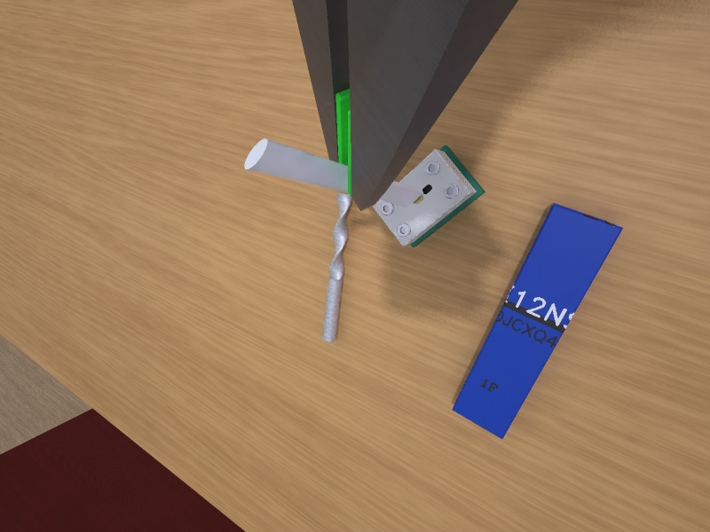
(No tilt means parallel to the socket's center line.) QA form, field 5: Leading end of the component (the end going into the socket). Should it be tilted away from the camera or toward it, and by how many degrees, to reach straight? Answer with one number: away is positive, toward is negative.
7°
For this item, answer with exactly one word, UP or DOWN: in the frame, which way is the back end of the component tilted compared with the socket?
UP
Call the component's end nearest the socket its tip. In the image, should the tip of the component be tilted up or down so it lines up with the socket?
up
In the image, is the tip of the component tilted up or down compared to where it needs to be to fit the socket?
down
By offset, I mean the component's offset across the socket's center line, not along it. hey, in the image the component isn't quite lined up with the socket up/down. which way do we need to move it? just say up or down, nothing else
up
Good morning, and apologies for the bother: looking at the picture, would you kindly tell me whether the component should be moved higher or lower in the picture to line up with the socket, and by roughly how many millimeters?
Higher, by 4 mm
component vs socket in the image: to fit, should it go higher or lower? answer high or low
high
